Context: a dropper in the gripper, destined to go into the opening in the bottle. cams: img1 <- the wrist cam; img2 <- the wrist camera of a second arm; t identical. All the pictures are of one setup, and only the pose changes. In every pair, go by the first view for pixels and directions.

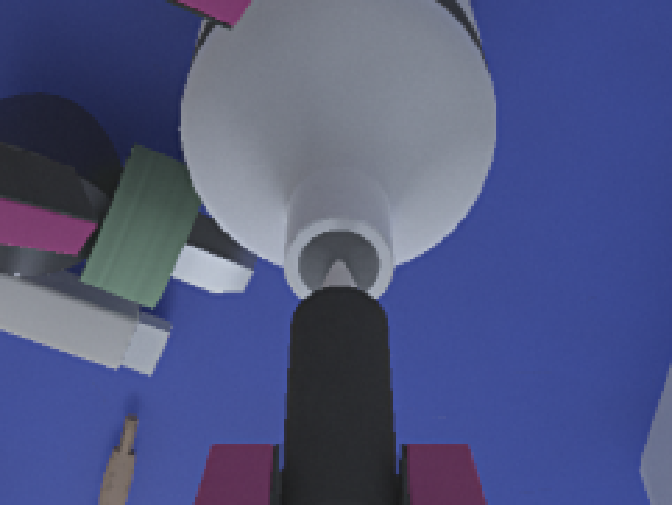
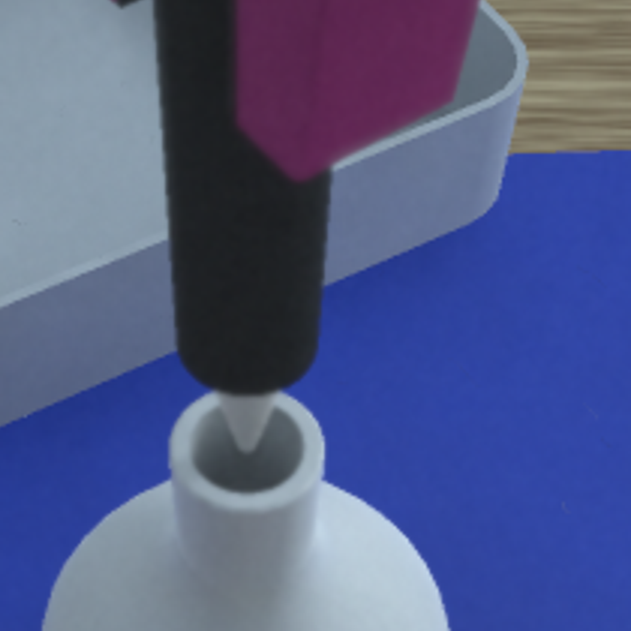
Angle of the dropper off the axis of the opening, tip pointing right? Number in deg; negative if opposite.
0
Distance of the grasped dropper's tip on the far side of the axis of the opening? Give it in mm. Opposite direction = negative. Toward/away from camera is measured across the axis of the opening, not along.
0.0
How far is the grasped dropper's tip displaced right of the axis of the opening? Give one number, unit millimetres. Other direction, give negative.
0.0
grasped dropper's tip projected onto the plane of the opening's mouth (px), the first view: [339, 265]
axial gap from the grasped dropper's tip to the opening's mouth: 0.2 mm

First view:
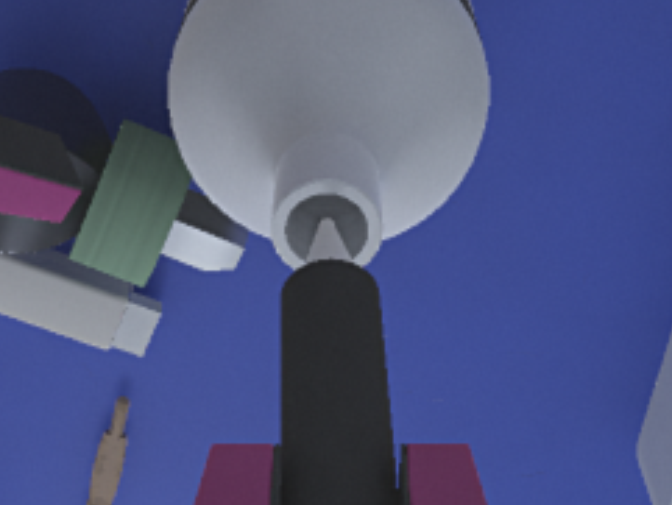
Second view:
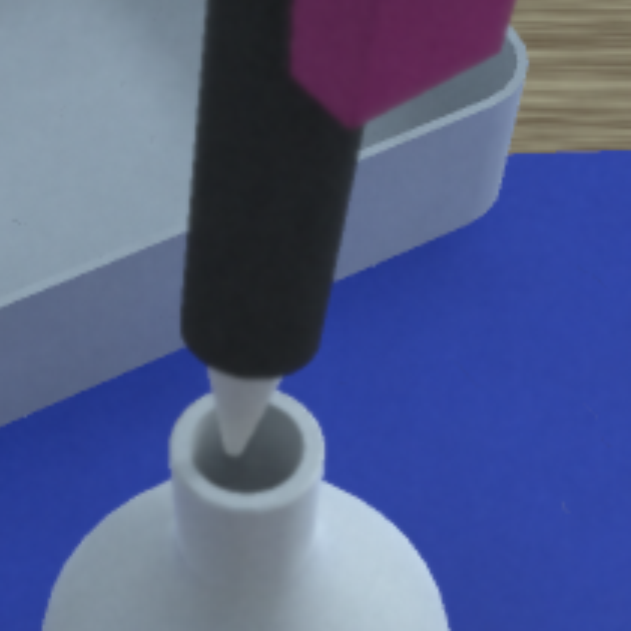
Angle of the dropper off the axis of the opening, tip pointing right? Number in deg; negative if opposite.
-2
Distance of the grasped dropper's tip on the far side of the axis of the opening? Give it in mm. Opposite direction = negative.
-1.9
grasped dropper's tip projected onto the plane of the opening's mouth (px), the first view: [326, 220]
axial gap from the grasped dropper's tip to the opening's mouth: 0.9 mm

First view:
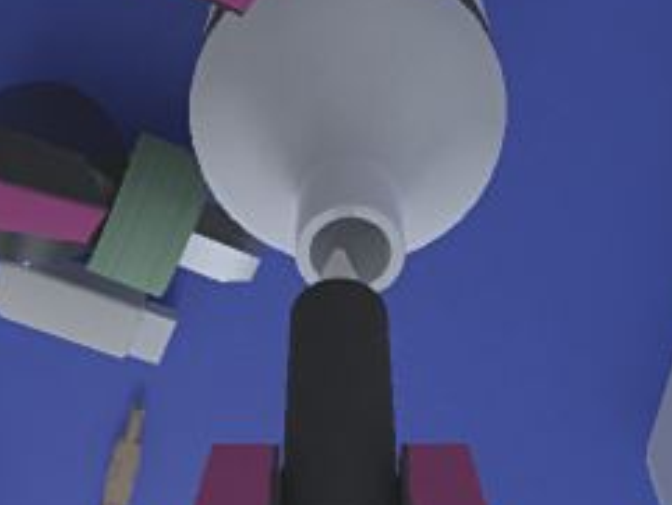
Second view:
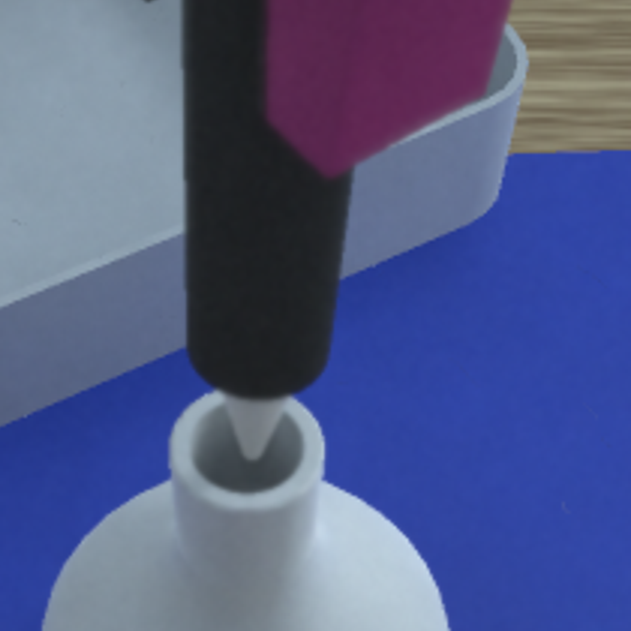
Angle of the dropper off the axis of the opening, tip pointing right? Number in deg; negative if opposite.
0
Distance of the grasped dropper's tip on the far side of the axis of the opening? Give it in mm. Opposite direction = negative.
-0.6
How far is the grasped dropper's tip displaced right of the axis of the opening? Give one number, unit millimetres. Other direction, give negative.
-1.9
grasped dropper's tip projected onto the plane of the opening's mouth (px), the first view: [338, 249]
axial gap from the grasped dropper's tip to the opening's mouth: 1.3 mm

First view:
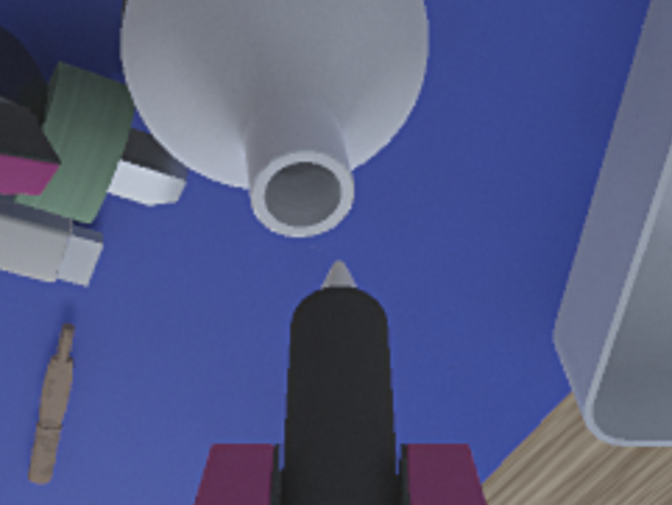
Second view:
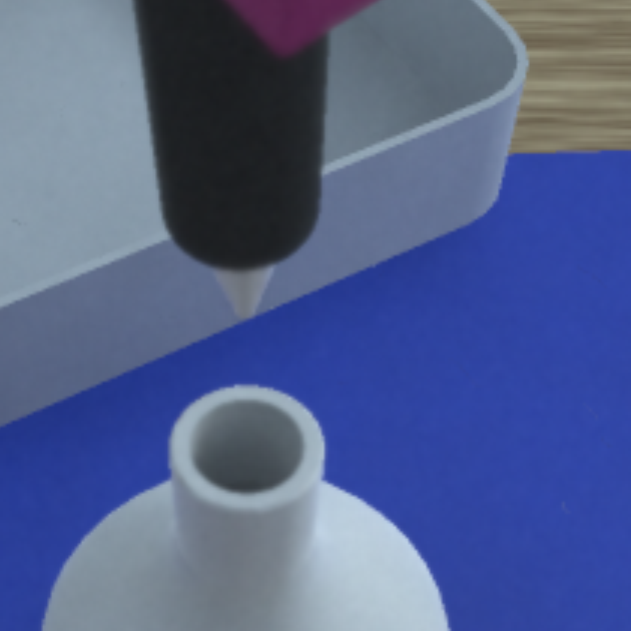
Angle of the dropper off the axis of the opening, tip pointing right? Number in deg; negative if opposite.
6
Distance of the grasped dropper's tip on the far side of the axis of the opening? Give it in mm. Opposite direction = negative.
3.3
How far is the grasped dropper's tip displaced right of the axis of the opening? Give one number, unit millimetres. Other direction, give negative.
3.7
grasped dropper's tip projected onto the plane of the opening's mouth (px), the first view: [326, 206]
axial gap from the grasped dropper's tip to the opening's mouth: 17.4 mm

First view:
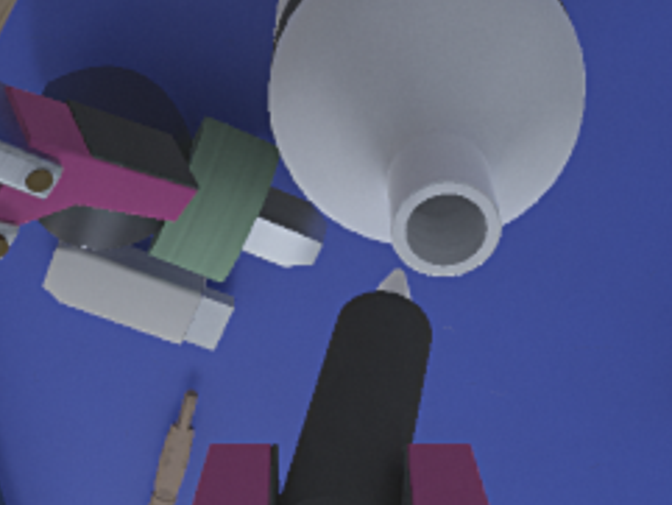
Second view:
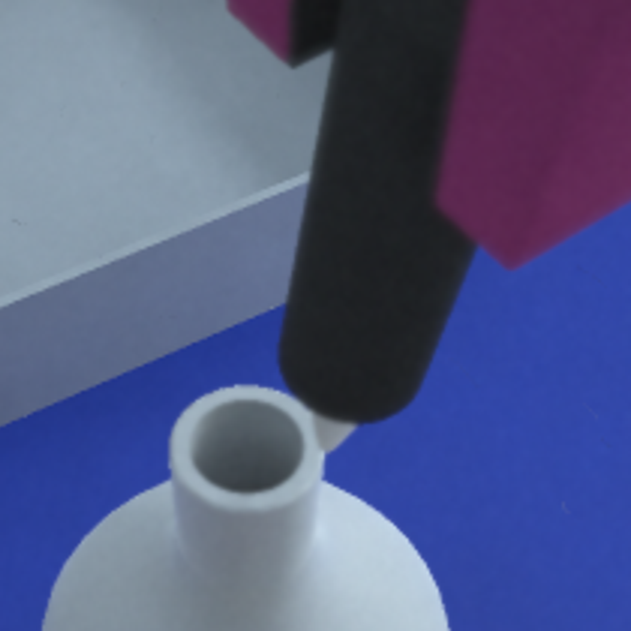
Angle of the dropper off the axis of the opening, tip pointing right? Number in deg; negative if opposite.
9
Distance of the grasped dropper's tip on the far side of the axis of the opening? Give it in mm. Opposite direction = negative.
4.2
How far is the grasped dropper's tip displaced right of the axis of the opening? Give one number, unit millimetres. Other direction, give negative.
-8.6
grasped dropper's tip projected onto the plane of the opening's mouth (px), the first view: [397, 258]
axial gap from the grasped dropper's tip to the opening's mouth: 5.0 mm
